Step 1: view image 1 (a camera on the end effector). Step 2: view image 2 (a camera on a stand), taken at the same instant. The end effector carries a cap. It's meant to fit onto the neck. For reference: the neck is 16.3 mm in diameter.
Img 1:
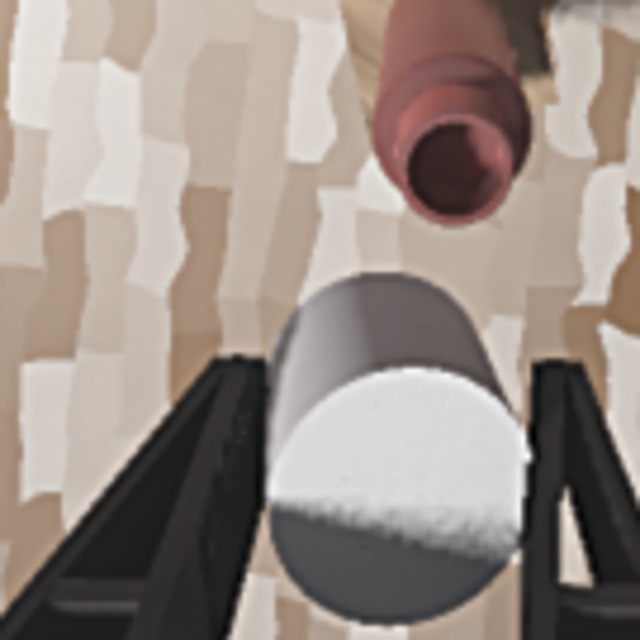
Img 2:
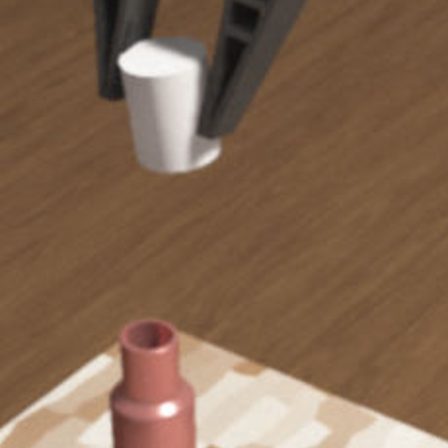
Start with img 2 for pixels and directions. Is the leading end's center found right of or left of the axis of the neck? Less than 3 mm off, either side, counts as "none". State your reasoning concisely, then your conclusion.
Leading end at (179, 152), neck at (148, 335)
Gap along the axis ≈ 58.0 mm
Pushed straight on, it lands at (186, 335)
Its miss has a component of 37.3 px right
Scale that way ≈ 3.64 px/mm
Offset = 37.3 / 3.64 = 10.2 mm
Answer: Right
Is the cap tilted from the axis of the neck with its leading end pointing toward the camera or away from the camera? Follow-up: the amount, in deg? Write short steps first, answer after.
Leading end at (179, 152)
20 mm back along its center line: (167, 82)
If it were straight, that would be at (176, 83)
The difference has a component of 1.1 px away from the camera
At about 1.89 px/mm, that's 1.1 / 1.89 = 0.6 mm
Its tail end leans asin(0.6 / 20) = 2° that way, so its leading end points toward the camera
Answer: Toward, 2°
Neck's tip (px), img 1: (455, 169)
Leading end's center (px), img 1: (376, 378)
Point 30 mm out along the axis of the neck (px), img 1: (460, 238)
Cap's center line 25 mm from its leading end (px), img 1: (400, 485)
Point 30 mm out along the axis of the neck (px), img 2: (144, 243)
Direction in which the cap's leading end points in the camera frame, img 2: [0.07, 0.80, 0.60]
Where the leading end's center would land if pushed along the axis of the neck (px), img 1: (389, 207)
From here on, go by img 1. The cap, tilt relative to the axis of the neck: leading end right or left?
Left
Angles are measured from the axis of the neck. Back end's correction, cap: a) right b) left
b
